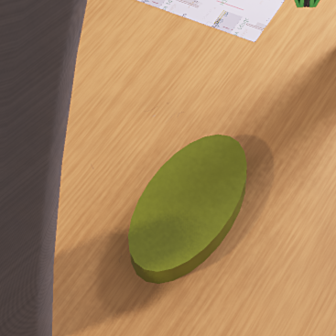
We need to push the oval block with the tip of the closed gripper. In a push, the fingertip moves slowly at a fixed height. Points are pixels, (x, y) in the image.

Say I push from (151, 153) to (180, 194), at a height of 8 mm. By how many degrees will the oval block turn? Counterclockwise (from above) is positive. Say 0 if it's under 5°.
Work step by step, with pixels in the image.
In the image, it goes mostly down.
The center of mass is at (189, 205).
The push's line passes through the center of mass.
Pushing down, through the center of mass, slides it with almost no turn.
Answer: 0
